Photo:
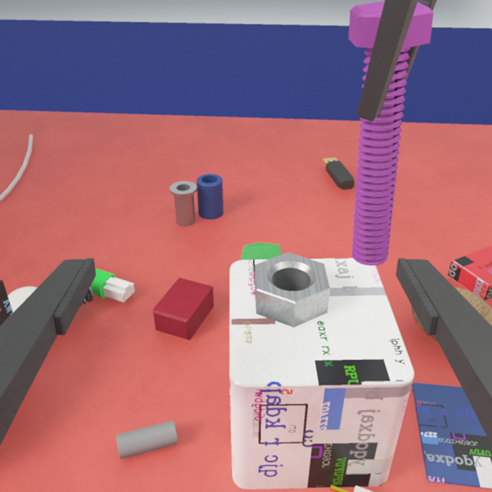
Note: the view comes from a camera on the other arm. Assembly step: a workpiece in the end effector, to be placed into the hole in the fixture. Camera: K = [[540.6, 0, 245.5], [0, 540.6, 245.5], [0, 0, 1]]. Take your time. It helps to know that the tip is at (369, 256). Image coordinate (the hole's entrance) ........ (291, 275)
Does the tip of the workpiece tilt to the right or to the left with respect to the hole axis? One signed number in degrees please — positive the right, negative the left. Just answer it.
+3
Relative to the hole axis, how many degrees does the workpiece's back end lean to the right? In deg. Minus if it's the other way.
-3
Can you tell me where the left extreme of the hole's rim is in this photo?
(272, 273)
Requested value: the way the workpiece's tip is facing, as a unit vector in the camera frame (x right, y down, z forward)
[0.05, 0.85, 0.52]
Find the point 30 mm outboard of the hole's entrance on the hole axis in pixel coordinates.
(295, 215)
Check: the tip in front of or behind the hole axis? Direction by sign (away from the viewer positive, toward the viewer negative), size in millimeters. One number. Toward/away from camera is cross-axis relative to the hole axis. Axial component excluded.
+17
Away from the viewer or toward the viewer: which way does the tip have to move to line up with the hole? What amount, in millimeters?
17 mm toward
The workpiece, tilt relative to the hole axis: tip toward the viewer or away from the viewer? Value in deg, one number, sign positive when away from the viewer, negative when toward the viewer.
-3
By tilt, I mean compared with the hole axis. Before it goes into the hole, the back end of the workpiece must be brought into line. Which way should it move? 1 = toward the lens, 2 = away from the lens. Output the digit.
1
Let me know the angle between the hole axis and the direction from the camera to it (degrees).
52
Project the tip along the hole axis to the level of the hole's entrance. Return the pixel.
(369, 260)
